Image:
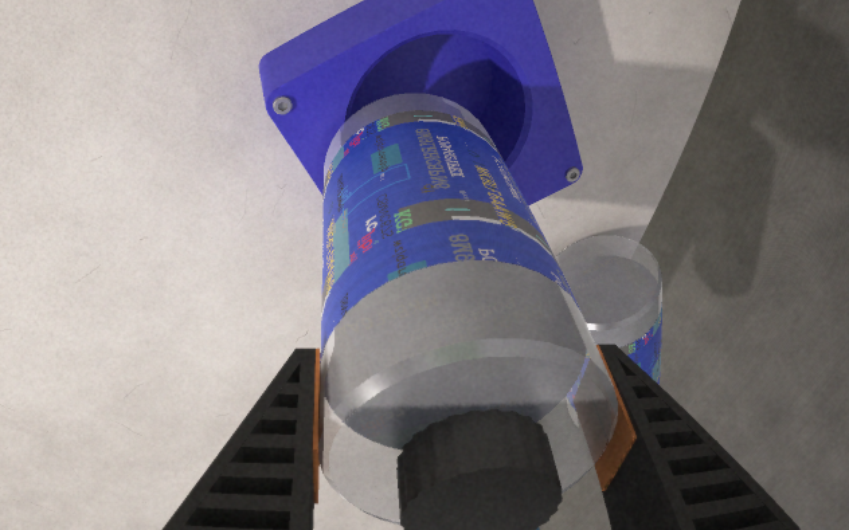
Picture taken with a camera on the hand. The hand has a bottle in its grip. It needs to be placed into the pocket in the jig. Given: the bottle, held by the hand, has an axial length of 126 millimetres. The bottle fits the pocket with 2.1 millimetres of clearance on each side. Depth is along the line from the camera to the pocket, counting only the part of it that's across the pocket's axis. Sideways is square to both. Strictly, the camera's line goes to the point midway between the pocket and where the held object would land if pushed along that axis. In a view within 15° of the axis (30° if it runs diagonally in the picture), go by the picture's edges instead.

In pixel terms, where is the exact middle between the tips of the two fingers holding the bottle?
[458, 377]

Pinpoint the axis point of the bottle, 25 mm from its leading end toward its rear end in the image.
[420, 210]

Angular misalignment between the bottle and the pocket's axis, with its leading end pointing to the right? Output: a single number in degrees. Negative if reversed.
6

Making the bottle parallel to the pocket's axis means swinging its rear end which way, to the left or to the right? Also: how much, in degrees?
6 degrees right

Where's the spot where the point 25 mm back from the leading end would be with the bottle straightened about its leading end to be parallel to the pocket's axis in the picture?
[432, 214]

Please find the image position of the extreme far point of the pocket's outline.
[478, 188]

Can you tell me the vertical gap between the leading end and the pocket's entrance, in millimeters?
4.7

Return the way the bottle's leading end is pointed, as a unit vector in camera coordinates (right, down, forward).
[0.06, -0.63, 0.78]

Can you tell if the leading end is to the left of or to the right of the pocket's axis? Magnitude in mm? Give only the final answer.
17.7 mm left

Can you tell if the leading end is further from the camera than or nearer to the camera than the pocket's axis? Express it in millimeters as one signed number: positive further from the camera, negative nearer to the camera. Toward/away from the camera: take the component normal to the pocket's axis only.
6.8

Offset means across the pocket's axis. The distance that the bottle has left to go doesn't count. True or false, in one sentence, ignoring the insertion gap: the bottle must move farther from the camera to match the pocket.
False, it must not move farther from the camera.

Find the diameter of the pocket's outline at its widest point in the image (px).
184

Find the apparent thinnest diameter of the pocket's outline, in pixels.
159

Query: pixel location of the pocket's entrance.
[442, 124]

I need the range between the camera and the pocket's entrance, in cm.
20.3 cm

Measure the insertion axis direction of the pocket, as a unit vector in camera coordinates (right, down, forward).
[-0.10, -0.67, 0.74]

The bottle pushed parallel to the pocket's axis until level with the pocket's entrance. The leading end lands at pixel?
[407, 165]

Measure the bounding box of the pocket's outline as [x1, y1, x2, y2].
[350, 36, 527, 202]

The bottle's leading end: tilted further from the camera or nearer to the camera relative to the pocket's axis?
further

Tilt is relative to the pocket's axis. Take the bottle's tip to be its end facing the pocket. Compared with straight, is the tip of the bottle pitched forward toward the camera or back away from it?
The tip is pitched back away from the camera.

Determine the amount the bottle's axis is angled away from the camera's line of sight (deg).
28

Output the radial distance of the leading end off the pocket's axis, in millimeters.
19.0
